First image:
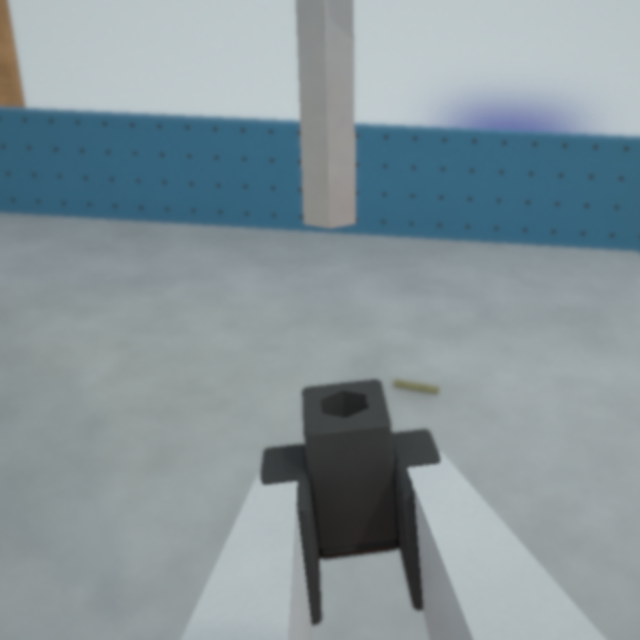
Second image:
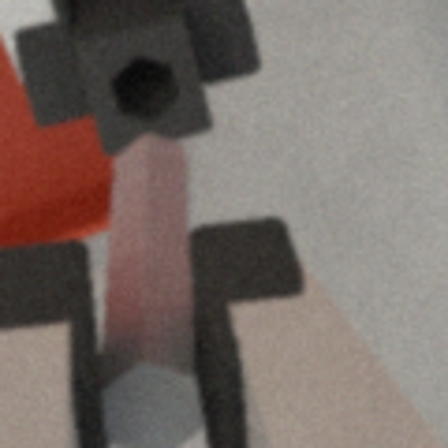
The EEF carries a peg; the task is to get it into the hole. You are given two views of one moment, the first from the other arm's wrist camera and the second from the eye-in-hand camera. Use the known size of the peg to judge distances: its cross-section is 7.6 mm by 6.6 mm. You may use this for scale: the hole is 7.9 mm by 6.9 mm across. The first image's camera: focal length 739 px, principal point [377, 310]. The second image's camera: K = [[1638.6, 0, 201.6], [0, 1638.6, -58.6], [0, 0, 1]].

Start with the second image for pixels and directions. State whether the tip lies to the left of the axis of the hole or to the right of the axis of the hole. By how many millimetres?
0.6 mm left
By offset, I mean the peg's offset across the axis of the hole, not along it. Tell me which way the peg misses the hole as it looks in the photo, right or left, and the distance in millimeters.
Left, 0.6 millimeters
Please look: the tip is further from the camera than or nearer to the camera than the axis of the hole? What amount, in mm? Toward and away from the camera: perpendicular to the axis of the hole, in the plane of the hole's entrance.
2.2 mm nearer
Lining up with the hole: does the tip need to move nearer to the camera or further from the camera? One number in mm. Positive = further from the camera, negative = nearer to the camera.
2.2
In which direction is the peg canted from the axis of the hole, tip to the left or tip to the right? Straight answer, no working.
right
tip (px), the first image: [329, 219]
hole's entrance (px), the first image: [344, 403]
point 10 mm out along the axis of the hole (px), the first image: [338, 343]
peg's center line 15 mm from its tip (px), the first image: [327, 100]
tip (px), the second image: [153, 171]
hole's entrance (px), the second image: [145, 89]
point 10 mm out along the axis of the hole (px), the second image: [151, 120]
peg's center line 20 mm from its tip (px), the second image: [153, 268]
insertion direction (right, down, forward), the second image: [-0.09, -0.24, 0.97]
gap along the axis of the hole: 29.2 mm
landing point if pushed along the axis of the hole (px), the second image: [136, 70]
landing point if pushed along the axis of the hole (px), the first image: [348, 411]
